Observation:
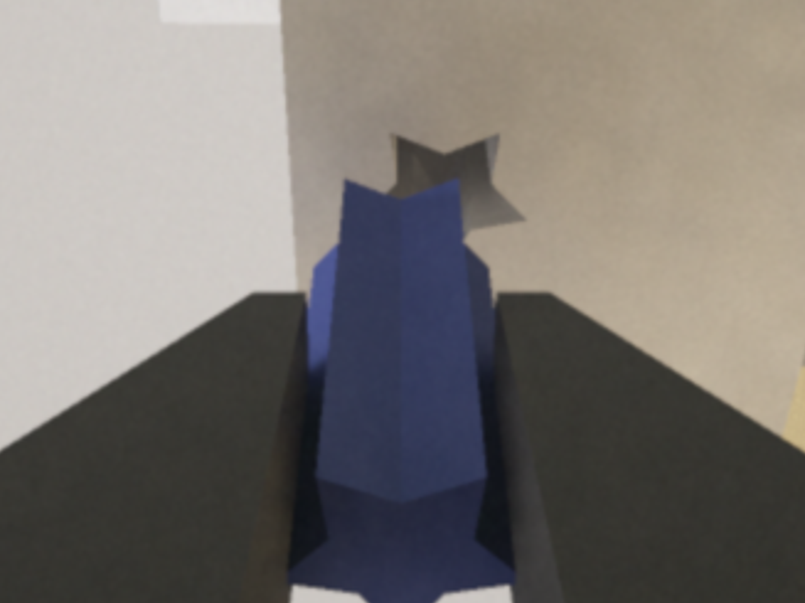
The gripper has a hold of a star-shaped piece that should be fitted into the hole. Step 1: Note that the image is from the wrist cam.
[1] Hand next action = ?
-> Shift the star-shaped piece 4 mm right. Then slide it straight in.
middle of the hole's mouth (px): [443, 196]
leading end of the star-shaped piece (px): [401, 242]
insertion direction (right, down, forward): [0.00, -0.51, 0.86]
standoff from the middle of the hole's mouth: 8 mm
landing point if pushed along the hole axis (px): [401, 200]
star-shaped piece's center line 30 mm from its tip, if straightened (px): [401, 477]
